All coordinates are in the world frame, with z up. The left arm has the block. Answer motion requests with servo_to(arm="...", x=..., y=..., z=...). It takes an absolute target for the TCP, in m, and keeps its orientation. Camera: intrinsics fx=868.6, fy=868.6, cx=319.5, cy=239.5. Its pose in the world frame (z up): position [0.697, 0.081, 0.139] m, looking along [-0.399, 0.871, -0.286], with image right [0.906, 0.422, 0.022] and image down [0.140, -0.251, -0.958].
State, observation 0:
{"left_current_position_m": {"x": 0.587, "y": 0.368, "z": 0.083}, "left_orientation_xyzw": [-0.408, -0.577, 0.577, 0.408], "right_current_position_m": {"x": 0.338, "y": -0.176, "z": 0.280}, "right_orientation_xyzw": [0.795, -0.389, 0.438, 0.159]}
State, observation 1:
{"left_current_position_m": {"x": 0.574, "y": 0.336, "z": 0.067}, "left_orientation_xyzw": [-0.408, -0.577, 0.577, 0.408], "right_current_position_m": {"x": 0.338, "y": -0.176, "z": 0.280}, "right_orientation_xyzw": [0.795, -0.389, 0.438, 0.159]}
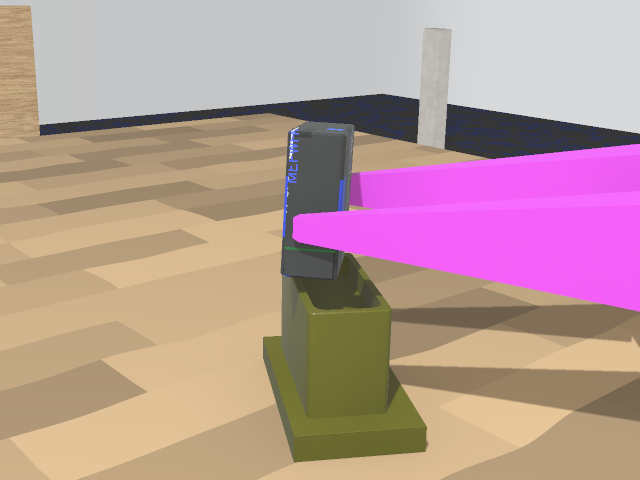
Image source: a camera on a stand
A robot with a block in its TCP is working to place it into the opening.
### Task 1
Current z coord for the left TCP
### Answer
0.067 m
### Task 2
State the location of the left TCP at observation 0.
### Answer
{"x": 0.587, "y": 0.368, "z": 0.083}
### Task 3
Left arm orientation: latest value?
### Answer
[-0.408, -0.577, 0.577, 0.408]
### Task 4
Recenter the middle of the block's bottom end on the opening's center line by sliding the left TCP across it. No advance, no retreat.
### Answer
servo_to(arm="left", x=0.582, y=0.332, z=0.067)
